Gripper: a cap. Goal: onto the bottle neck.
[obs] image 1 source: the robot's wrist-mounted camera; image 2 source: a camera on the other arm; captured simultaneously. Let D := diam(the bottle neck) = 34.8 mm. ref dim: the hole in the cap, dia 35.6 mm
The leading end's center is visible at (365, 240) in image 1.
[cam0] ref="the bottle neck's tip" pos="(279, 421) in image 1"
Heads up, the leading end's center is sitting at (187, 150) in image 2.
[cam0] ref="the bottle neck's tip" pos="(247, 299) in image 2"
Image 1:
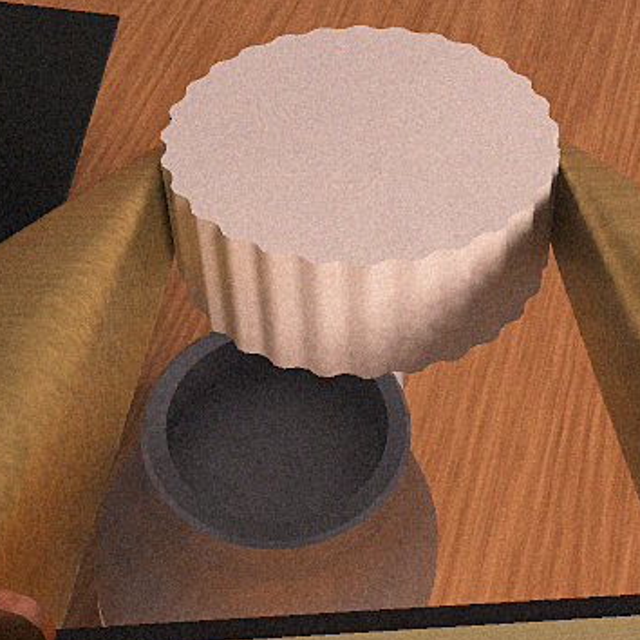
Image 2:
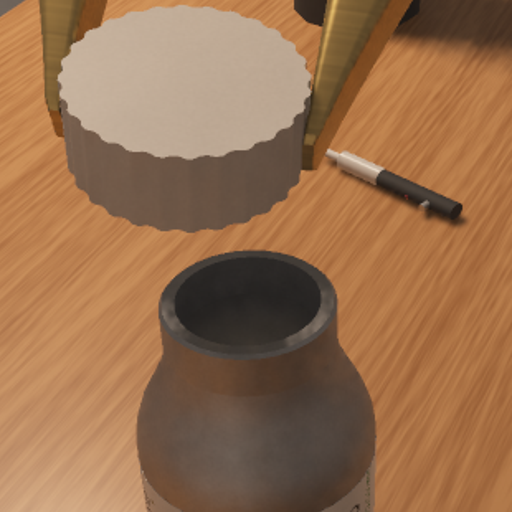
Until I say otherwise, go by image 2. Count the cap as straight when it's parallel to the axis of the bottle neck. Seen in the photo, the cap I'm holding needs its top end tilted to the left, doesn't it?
Yes
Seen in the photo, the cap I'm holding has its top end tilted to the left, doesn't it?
No
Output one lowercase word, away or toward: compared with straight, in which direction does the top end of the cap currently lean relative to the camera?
toward
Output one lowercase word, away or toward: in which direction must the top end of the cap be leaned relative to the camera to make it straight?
away
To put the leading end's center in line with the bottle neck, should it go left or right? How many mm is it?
9 mm right
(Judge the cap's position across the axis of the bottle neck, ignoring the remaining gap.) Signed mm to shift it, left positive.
-9 mm
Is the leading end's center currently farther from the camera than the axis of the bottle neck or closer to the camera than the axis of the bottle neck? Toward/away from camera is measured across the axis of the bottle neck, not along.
Closer
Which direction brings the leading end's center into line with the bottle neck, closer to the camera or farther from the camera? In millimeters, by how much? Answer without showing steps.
1 mm farther
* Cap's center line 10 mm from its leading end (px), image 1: (364, 170)
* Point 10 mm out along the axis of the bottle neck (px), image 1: (282, 379)
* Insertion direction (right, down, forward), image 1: [-0.17, 0.66, 0.73]
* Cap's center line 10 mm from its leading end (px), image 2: (186, 103)
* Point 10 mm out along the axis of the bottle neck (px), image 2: (244, 256)
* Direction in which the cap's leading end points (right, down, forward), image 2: [-0.06, 0.64, 0.77]
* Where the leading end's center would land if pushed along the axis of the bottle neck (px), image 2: (202, 306)
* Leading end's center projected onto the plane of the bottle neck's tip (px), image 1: (343, 402)
